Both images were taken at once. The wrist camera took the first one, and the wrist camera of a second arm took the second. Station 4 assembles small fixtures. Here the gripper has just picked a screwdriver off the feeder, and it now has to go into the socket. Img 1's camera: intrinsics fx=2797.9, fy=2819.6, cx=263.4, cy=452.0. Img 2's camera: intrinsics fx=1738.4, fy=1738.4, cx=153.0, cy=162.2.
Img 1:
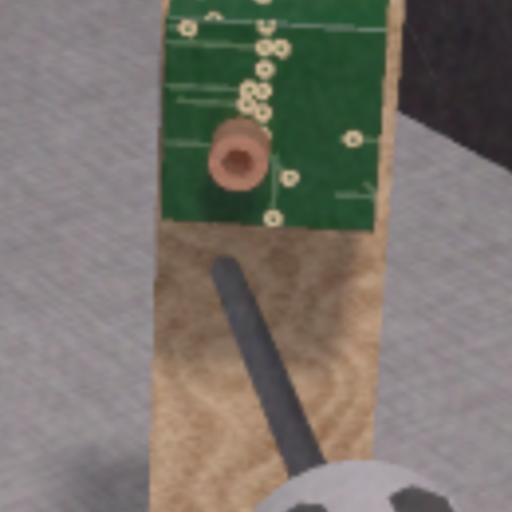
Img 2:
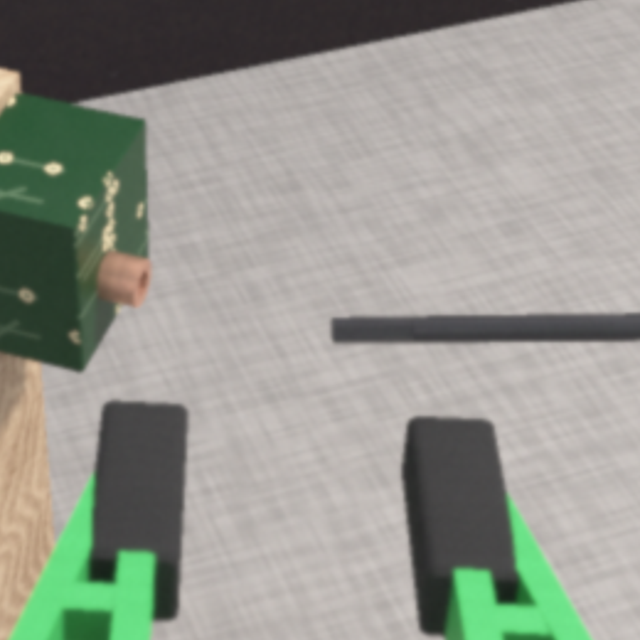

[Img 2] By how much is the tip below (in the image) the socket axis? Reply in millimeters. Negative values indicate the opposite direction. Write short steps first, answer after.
Tip at (332, 330), socket at (142, 283)
Gap along the axis ≈ 24.7 mm
Pushed straight in, it lands at (143, 285)
Its miss has a component of 1.8 px toward the bottom of the picture
Scale that way ≈ 7.96 px/mm
Offset = 1.8 / 7.96 = 0.2 mm
=> 0.2

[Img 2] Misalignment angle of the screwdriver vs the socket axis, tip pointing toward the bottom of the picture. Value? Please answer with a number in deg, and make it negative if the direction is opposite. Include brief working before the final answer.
Tip at (332, 330)
30 mm back along its center line: (586, 327)
If it were straight, that would be at (580, 389)
The difference has a component of 61.2 px toward the top of the picture
At about 8.56 px/mm, that's 61.2 / 8.56 = 7.1 mm
Its tail end leans asin(7.1 / 30) = 14° that way, so its tip points toward the bottom of the picture
=> 14

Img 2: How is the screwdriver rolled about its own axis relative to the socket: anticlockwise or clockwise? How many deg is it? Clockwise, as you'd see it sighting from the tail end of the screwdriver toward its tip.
Can't tell exactly from this view: somewhere between 10 degrees clockwise and 21 degrees anticlockwise. A closer look or another angle would help.
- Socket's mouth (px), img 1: (238, 163)
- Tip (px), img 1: (225, 269)
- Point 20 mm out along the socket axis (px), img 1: (226, 244)
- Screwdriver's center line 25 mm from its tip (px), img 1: (257, 348)
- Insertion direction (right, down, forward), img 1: [0.05, -0.49, 0.87]
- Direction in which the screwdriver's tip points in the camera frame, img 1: [-0.13, -0.34, 0.93]
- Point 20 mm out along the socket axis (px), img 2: (295, 319)
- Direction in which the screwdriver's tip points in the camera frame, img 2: [-0.97, 0.04, 0.26]
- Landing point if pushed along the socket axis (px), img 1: (239, 167)

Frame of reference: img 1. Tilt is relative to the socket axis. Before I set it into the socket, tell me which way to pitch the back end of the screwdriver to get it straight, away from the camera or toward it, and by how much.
Away from the camera by 11°

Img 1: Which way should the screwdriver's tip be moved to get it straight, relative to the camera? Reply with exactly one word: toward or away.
toward

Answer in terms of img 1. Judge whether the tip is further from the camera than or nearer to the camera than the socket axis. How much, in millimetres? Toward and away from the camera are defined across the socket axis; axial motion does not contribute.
Further, 0.4 mm
